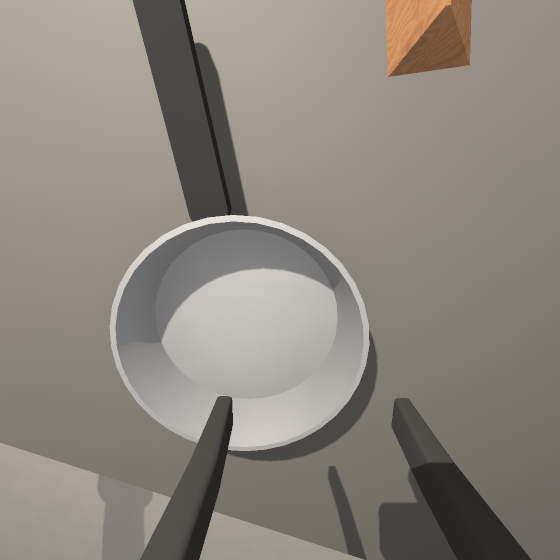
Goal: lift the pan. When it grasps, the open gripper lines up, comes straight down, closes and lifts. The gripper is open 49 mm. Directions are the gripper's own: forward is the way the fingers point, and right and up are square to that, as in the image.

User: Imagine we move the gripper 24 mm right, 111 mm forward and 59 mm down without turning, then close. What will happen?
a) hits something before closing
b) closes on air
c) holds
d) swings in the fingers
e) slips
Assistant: d

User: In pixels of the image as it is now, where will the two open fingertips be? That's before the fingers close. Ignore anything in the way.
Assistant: [294, 376] and [366, 377]

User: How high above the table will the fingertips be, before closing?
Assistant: 28 mm
